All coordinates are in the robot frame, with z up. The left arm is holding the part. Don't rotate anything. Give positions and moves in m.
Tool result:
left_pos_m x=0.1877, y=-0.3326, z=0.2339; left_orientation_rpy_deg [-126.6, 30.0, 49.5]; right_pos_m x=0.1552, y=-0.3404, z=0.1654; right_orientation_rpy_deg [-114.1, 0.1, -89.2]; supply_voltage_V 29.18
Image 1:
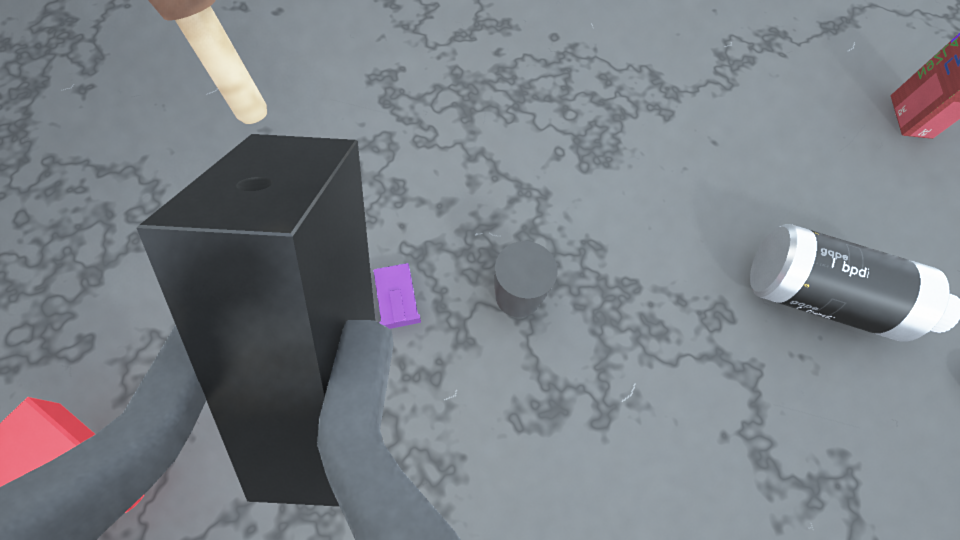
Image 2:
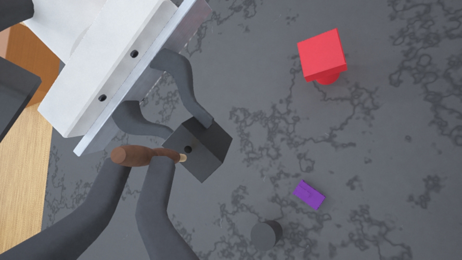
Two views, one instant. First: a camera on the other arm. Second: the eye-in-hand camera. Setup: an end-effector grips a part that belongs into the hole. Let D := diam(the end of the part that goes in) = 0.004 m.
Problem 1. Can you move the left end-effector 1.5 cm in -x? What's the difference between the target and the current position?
x=-0.0150, y=0.0000, z=0.0000
